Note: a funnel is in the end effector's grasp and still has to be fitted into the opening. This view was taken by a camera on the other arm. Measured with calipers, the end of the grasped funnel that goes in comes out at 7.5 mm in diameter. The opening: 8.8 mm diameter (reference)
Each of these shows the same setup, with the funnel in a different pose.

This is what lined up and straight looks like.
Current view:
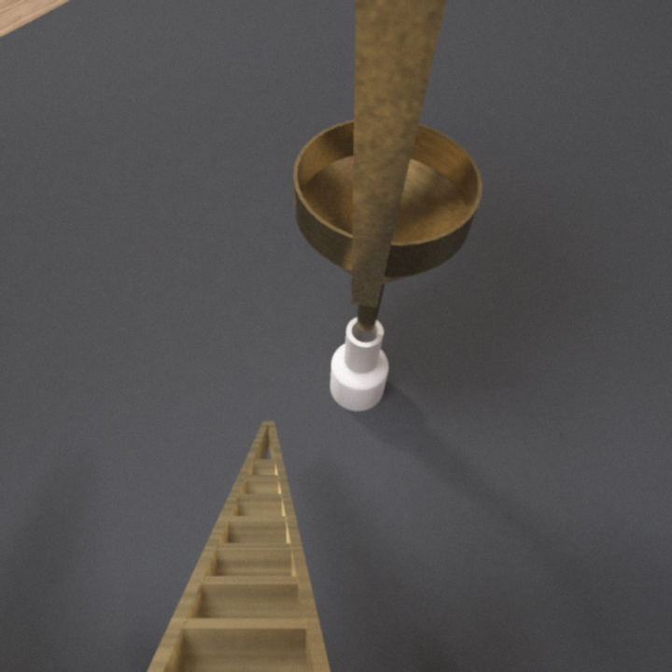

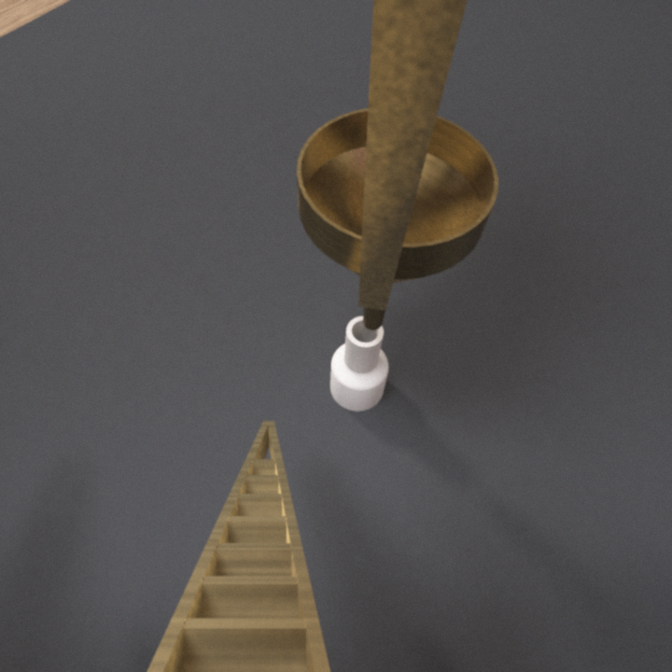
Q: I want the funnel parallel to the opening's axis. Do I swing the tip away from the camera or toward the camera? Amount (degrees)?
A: Toward, 2°
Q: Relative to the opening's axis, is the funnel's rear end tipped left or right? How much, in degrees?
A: 0°

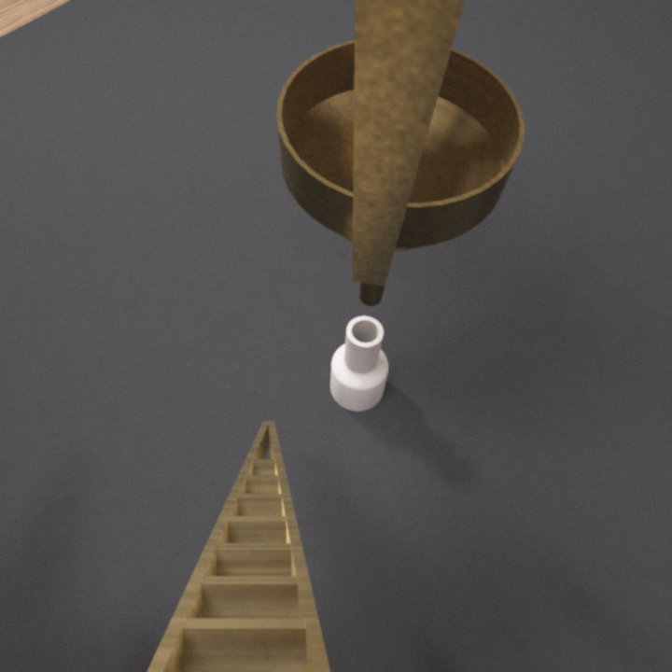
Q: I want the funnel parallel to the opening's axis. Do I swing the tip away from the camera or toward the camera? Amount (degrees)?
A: Toward, 5°

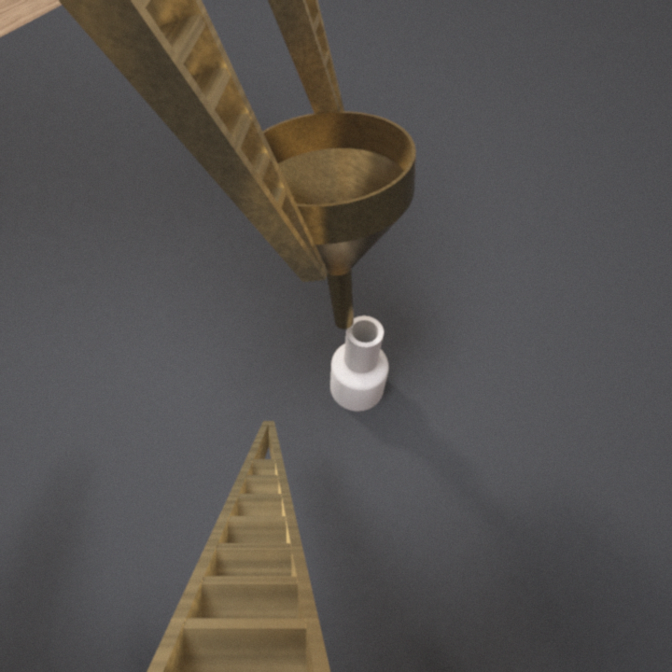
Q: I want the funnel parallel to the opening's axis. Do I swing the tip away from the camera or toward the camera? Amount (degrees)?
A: Away, 7°
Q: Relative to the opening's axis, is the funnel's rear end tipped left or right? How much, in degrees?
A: Left, 8°

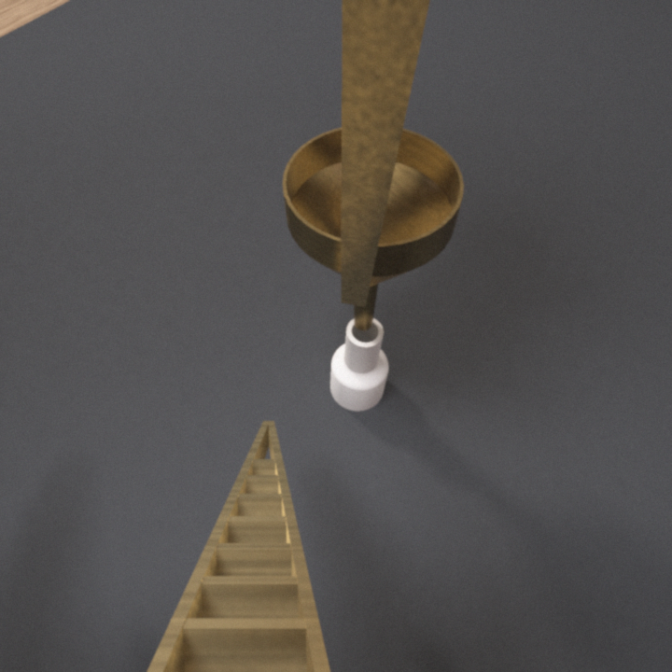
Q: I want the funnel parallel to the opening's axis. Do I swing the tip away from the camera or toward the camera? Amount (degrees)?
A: 0°
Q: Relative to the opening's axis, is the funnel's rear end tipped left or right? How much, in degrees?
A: Left, 2°

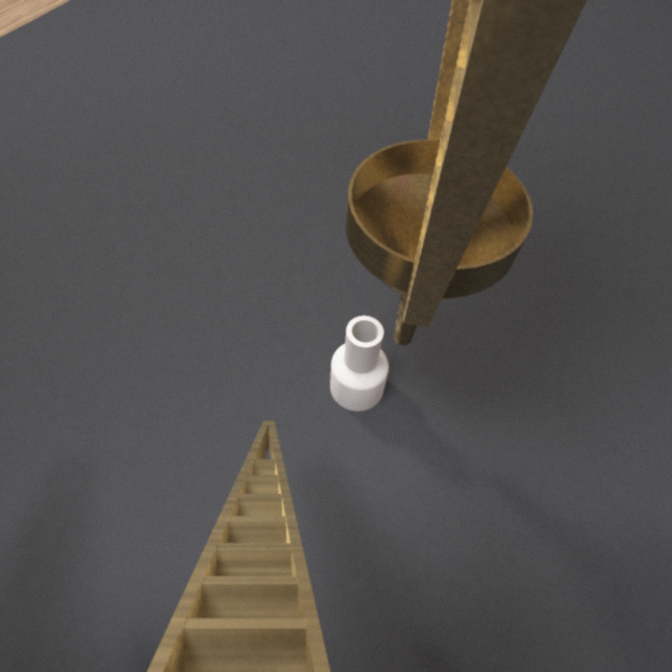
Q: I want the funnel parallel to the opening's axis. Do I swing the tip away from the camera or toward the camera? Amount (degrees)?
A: 0°
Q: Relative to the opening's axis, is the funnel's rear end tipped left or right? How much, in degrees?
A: 0°

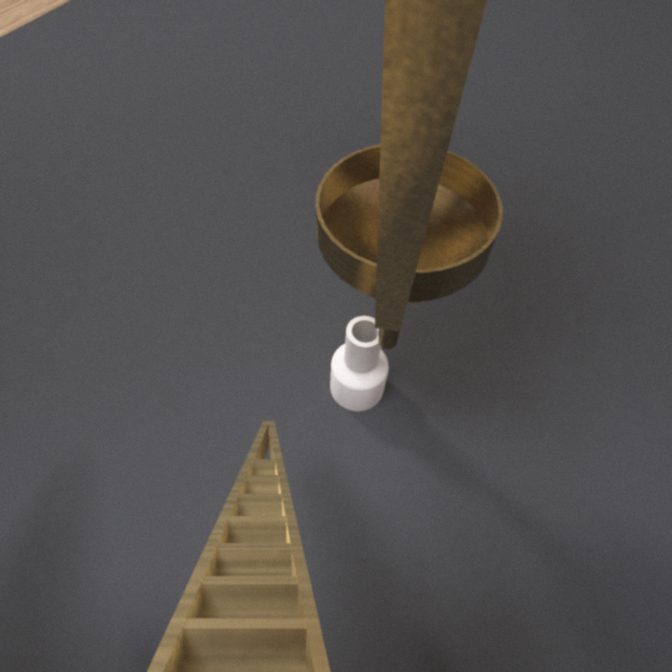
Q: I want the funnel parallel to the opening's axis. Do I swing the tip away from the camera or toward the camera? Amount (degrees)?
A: 0°
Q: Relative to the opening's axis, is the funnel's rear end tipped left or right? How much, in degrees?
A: Left, 2°

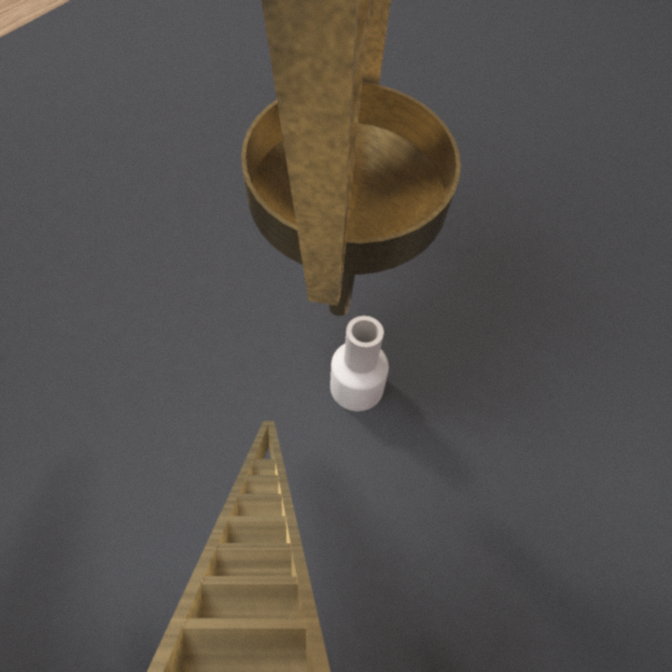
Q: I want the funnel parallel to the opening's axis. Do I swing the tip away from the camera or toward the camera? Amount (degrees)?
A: Toward, 6°
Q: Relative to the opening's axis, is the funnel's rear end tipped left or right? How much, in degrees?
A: Right, 1°
